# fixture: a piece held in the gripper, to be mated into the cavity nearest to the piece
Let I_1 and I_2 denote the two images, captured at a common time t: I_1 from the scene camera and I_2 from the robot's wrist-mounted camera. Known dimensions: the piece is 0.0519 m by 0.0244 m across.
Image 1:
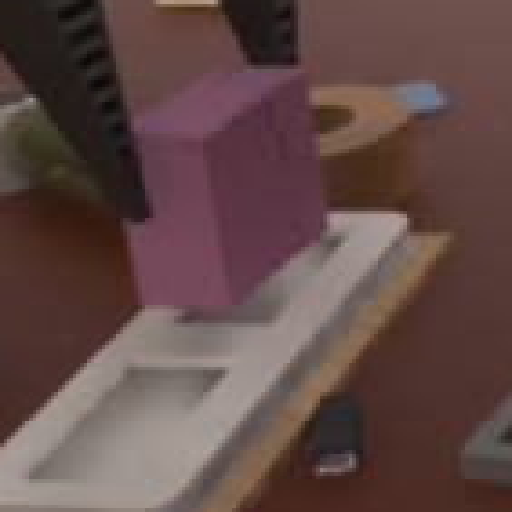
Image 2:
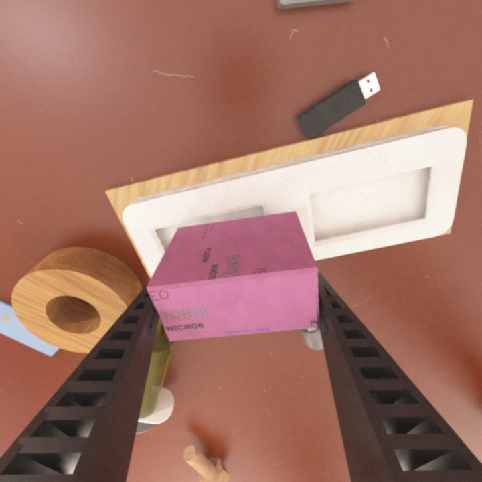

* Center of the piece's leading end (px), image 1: (239, 267)
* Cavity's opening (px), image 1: (263, 273)
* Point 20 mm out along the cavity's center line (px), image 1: (248, 200)
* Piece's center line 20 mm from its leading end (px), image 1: (225, 191)
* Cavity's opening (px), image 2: (214, 241)
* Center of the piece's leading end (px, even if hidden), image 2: (240, 242)
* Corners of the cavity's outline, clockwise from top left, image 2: (153, 230), (262, 205), (272, 252), (173, 272)
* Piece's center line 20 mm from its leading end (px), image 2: (238, 267)
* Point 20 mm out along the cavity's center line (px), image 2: (211, 264)
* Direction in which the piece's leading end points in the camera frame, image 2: [0.03, -0.49, 0.87]
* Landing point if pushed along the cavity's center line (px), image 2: (240, 234)
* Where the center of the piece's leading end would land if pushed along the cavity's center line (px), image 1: (245, 295)
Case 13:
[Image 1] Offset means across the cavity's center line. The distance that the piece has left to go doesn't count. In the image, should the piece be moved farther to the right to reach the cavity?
Yes
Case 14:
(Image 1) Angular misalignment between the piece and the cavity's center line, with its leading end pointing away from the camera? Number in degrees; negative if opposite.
-1
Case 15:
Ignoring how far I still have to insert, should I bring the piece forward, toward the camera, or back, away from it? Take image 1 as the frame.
I should bring it back.
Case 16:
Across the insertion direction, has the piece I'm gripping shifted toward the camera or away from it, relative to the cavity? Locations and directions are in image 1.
It has shifted toward the camera.
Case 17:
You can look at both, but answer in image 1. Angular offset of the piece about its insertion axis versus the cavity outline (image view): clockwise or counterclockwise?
clockwise
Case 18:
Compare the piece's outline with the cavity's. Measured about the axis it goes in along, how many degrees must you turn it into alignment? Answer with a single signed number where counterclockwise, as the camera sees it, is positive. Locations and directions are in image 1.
+4 degrees
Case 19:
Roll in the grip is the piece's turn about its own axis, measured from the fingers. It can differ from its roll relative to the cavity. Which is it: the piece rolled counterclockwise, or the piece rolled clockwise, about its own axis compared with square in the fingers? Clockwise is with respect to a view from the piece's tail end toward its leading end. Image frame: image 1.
Counterclockwise
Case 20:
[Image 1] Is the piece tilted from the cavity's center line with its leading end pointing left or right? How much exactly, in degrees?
2° left
